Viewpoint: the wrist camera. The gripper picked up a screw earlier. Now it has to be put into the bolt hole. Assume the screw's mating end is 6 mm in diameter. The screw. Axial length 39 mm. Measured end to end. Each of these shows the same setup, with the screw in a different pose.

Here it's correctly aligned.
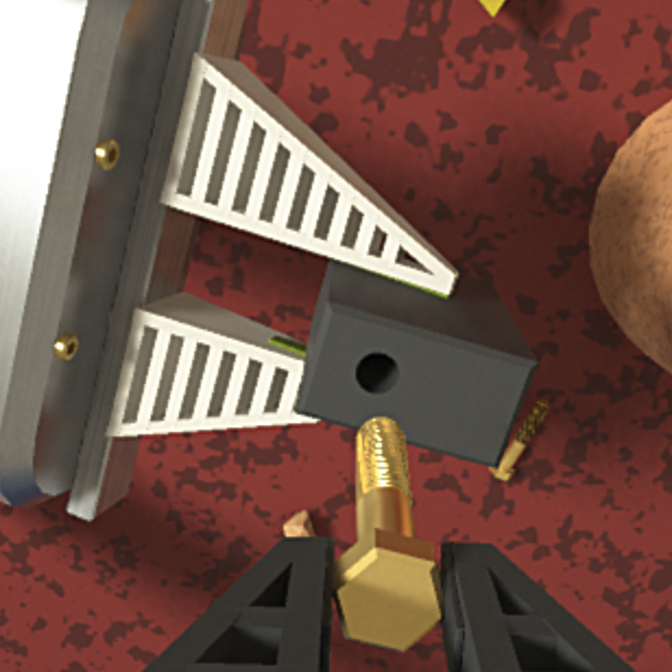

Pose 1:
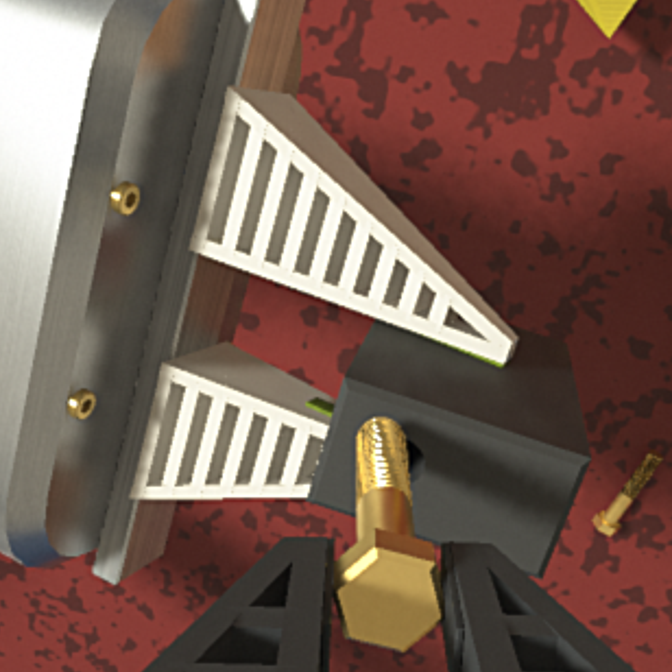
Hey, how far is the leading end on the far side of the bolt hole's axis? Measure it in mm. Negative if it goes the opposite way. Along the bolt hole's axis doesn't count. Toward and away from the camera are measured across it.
-3.7
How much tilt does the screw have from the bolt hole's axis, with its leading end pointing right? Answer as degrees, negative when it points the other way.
-8
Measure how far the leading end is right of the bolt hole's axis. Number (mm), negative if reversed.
-3.2

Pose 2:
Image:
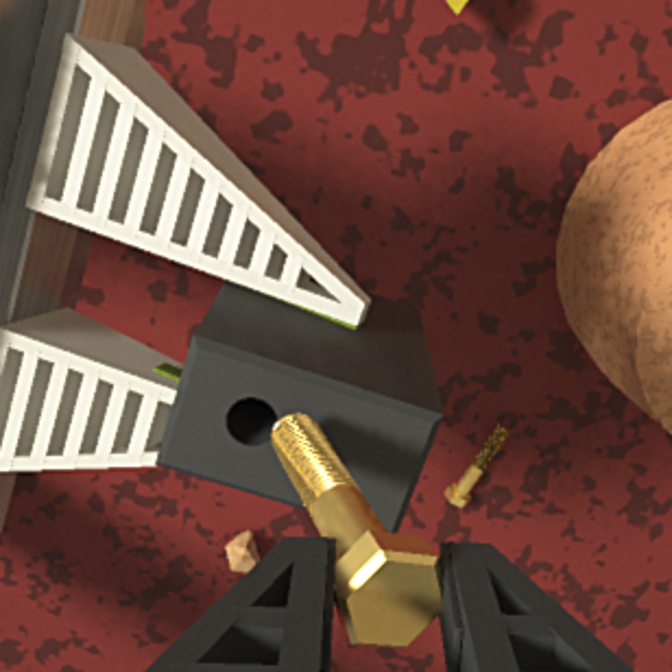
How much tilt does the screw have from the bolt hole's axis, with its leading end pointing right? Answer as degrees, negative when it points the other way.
-17
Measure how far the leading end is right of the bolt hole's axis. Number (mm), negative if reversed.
5.5

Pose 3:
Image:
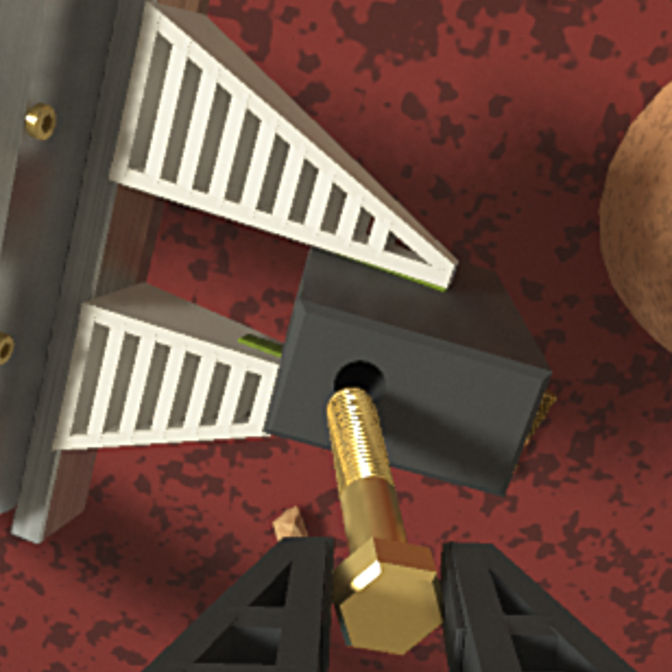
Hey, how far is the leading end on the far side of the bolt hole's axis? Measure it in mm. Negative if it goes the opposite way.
1.8
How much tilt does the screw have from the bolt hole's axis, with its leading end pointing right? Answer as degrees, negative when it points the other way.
-6
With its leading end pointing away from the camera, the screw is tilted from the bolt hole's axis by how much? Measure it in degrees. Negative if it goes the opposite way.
-6
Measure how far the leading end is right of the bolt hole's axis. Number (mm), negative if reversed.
-1.1
